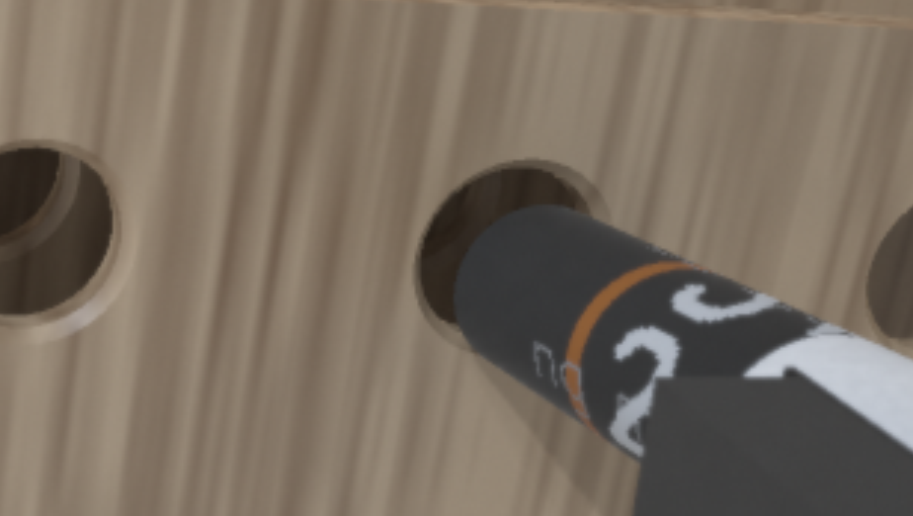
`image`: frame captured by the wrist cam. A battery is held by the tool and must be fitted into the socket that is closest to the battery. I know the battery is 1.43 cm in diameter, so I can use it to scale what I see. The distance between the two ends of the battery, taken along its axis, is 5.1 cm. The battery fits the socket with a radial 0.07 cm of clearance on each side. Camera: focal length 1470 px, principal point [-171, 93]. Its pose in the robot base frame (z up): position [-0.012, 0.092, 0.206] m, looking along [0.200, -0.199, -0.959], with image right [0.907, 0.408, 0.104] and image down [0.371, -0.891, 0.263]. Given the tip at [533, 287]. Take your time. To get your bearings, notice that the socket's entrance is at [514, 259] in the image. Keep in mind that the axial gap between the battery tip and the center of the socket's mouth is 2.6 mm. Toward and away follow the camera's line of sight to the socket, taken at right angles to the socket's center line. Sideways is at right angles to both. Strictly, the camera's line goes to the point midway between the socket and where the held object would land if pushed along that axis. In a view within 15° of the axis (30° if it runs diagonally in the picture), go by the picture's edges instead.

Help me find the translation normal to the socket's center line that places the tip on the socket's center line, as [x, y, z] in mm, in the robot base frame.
[-0.9, 1.1, 0.0]

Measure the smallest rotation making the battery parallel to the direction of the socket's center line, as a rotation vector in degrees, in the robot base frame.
[4, 2, 0]

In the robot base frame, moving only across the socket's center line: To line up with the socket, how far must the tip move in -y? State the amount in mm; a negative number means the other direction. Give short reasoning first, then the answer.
Move down in the image ≈ -1.0 mm, along [-0.17, -0.99, 0.00]
Move away from the camera ≈ -1.1 mm, along [0.99, -0.17, 0.00]
y: -1.0 × -0.99 + -1.1 × -0.17 = 1.2 mm
Final answer: -1.2

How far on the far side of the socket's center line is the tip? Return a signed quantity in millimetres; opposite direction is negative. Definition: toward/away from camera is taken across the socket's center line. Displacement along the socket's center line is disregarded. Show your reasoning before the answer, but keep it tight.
Tip at [533, 287], socket at [514, 259]
Gap along the axis ≈ 2.6 mm
Pushed straight in, it lands at [516, 275]
Its miss has a component of 11.2 px away from the camera
Scale that way ≈ 10.31 px/mm
Offset = 11.2 / 10.31 = 1.1 mm
Final answer: 1.1

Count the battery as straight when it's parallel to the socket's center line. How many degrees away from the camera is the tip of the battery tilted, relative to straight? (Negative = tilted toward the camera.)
2°

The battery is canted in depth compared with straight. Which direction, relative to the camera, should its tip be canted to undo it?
Toward the camera

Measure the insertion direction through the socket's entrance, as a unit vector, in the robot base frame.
[0.00, 0.00, -1.00]

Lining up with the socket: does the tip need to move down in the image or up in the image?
Up

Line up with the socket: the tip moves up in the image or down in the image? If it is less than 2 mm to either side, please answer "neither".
neither

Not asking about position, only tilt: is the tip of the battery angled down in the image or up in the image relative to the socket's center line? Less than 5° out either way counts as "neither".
neither

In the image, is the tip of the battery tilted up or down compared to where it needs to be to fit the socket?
down
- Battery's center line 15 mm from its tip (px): [651, 352]
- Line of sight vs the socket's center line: 37°
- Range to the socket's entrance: 13.7 cm
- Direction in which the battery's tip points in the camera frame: [-0.10, -0.19, 0.98]
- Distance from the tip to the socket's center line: 1.5 mm
